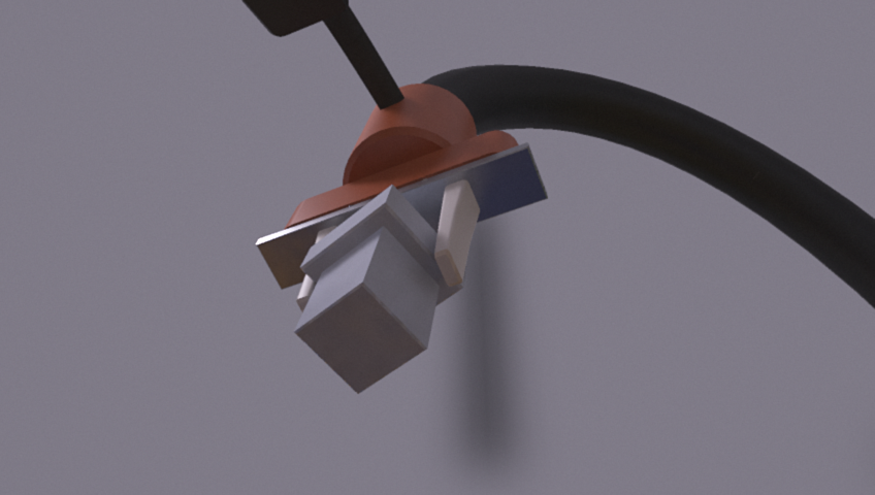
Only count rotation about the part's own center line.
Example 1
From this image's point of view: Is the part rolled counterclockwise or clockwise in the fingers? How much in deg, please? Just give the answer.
Counterclockwise, 18 deg
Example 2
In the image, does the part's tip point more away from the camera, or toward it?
Toward
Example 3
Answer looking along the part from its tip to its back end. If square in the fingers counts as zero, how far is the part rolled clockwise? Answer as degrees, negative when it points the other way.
-18
